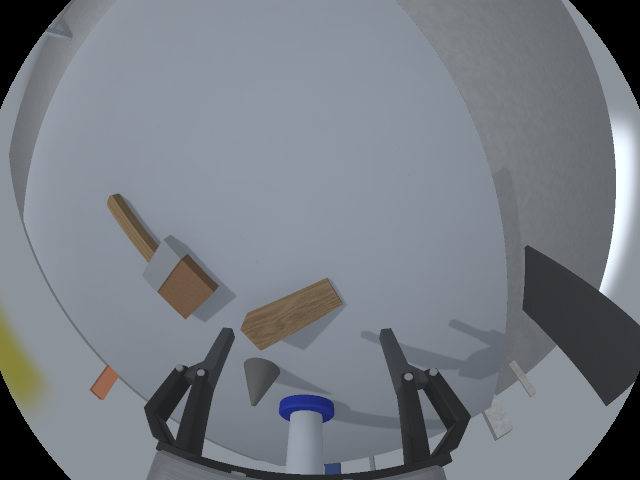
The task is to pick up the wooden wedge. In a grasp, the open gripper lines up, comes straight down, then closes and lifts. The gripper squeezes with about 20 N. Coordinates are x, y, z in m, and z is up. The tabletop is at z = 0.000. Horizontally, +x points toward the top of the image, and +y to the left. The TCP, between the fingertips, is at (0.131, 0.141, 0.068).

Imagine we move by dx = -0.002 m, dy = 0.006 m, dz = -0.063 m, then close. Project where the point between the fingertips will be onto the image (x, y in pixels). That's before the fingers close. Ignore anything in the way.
(302, 288)

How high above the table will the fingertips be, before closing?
0.005 m

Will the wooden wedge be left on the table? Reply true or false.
true
